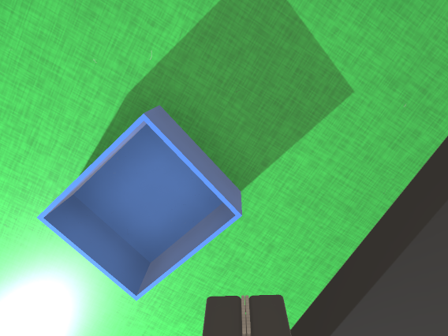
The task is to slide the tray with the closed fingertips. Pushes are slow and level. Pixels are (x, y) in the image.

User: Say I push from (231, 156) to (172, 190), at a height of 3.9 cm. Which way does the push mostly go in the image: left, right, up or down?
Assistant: left

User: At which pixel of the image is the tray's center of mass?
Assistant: (149, 200)

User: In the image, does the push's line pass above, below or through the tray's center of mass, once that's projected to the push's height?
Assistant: Through it

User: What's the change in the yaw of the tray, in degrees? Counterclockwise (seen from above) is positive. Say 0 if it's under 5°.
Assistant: 0
